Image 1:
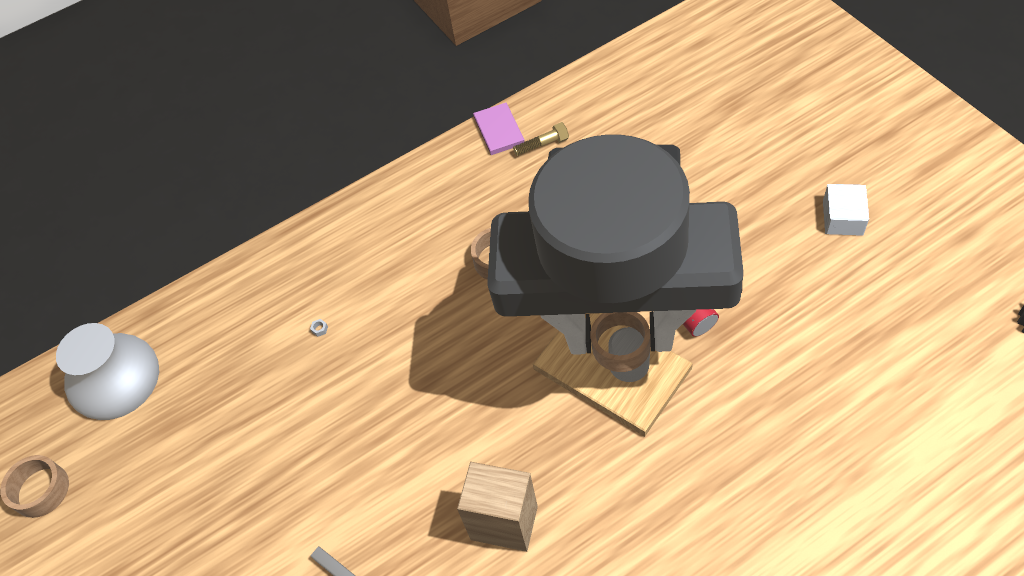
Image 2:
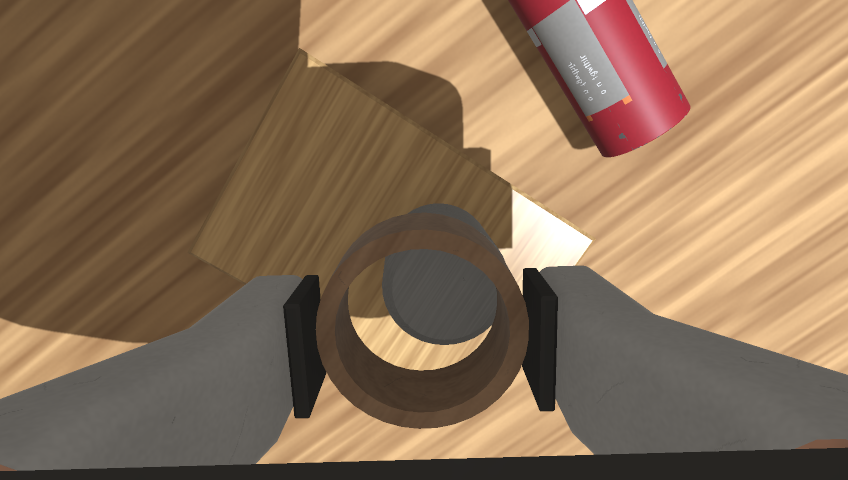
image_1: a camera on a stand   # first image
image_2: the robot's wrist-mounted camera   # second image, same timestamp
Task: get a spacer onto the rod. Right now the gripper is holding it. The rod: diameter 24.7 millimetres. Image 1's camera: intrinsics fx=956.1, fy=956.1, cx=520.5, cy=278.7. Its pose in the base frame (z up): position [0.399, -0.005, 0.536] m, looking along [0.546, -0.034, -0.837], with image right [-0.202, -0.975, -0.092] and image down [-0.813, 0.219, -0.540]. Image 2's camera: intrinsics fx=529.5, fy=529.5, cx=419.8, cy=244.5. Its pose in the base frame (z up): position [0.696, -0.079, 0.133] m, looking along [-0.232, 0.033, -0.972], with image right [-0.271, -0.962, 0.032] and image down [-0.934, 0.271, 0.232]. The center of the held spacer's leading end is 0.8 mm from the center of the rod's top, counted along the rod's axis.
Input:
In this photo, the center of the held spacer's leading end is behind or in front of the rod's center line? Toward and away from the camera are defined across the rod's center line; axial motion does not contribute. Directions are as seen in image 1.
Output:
in front
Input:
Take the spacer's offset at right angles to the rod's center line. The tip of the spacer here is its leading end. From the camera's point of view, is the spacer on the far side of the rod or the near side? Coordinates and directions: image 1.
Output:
The near side
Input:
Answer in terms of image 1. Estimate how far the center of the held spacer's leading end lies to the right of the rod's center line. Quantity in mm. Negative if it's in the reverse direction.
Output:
-4.7
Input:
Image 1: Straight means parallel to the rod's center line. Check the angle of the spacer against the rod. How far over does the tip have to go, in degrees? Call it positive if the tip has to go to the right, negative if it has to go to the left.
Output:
-2°
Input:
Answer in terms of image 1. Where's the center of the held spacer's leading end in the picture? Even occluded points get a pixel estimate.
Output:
(621, 346)
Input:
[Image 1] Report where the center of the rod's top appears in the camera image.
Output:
(629, 343)
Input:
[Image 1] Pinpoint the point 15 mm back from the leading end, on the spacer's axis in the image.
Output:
(620, 333)
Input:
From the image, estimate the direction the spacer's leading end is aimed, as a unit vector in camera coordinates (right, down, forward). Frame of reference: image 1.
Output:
[0.13, 0.54, 0.83]
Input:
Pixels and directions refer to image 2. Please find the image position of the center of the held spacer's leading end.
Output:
(422, 301)
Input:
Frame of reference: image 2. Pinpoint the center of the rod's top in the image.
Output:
(446, 289)
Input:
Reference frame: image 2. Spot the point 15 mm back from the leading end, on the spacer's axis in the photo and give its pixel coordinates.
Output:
(422, 333)
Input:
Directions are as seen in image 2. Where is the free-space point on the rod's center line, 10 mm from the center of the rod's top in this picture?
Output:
(451, 307)
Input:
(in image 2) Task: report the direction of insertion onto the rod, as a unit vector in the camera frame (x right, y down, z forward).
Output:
[-0.03, -0.23, 0.97]
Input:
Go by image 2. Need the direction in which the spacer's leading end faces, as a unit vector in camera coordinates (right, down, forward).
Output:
[0.01, -0.24, 0.97]
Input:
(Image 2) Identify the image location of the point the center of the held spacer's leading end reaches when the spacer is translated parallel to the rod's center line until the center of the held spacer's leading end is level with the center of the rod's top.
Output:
(422, 300)
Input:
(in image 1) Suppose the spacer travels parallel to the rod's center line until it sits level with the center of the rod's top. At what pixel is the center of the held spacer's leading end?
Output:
(621, 346)
